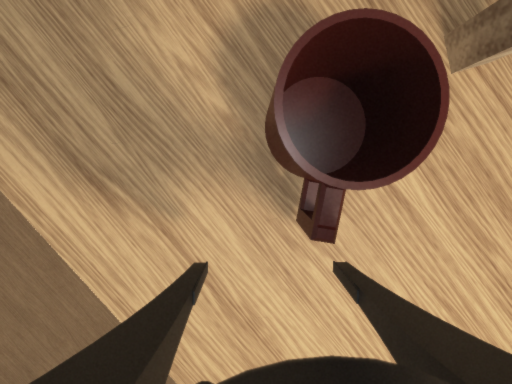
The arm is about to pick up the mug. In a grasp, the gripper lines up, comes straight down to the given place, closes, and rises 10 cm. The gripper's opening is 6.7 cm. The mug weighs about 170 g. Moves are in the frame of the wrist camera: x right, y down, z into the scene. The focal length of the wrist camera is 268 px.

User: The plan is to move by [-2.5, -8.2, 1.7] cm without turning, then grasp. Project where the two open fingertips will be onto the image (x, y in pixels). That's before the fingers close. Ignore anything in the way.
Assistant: [172, 121] and [283, 122]

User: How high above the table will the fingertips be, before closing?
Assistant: 2.4 cm

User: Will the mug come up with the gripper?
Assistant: Yes

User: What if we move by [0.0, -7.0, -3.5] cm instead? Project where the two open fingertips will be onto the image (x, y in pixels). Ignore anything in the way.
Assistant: [192, 117] and [357, 118]

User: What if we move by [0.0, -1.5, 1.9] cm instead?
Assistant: [213, 234] and [323, 233]

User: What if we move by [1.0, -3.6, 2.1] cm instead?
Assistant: [230, 198] and [340, 198]

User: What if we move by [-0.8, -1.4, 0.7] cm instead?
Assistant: [195, 238] and [314, 238]

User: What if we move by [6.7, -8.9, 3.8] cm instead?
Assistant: [317, 119] and [415, 119]

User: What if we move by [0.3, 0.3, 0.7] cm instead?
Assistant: [216, 267] and [335, 267]

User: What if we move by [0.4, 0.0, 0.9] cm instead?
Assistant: [218, 263] and [335, 262]

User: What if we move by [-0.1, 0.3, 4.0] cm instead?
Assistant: [216, 254] and [314, 253]
